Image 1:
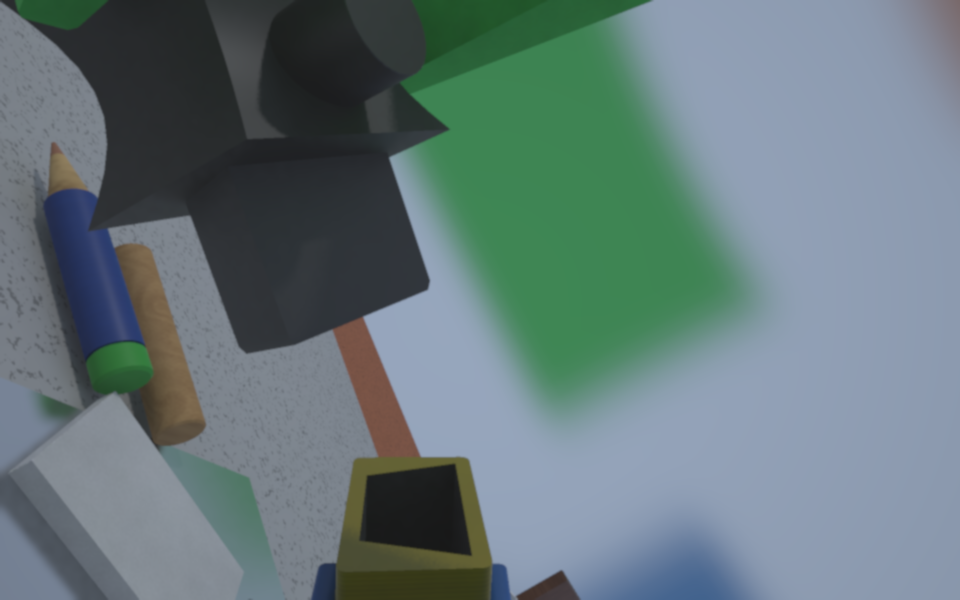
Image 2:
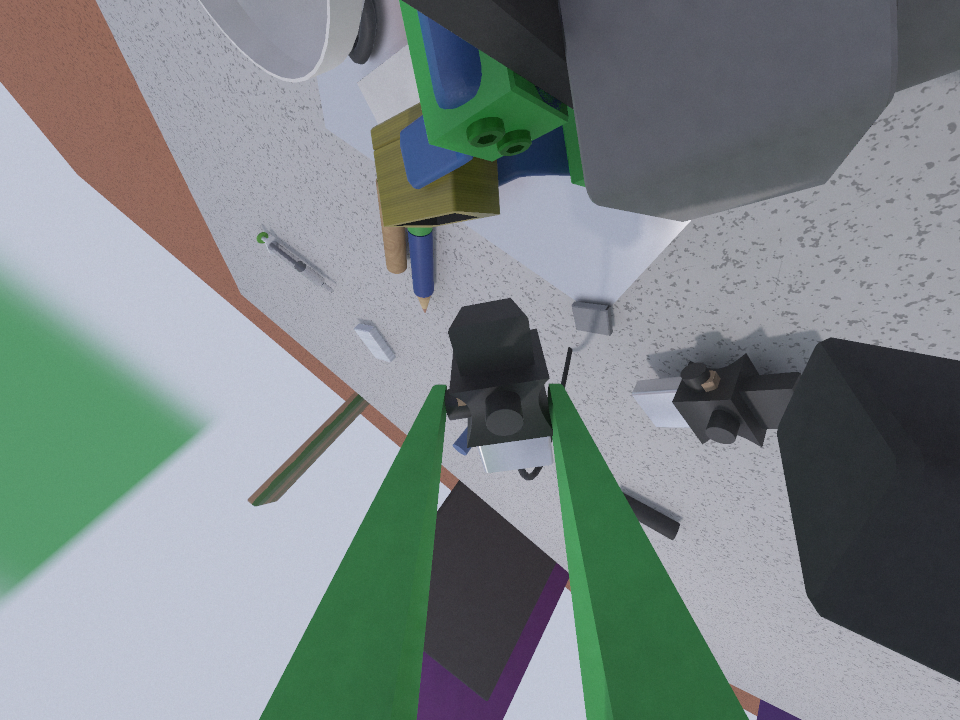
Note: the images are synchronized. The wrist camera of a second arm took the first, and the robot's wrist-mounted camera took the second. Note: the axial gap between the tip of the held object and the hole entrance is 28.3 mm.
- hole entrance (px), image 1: (413, 504)
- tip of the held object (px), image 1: (332, 324)
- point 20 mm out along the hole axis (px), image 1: (417, 373)
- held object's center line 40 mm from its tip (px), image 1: (222, 10)
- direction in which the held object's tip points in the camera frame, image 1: [0.31, 0.95, 0.10]
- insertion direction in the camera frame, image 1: [-0.05, 0.98, 0.20]
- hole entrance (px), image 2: (440, 220)
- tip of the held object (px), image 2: (486, 311)
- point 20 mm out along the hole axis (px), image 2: (447, 289)
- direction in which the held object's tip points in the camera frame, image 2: [-0.20, -0.80, -0.57]
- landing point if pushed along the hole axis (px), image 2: (479, 219)
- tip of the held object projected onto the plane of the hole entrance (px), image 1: (331, 527)
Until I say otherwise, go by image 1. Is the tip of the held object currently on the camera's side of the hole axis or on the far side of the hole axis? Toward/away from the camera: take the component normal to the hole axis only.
camera's side
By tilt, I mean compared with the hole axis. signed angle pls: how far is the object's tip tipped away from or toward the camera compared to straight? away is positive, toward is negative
-8.8°
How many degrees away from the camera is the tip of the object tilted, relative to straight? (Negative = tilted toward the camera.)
-8.8°
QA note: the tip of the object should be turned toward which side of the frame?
Left
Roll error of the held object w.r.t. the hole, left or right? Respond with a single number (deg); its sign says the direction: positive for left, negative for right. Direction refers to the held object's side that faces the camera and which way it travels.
38.2
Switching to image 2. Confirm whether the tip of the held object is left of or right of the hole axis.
right
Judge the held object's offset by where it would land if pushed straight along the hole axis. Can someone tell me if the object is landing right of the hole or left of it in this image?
It's landing right of it.
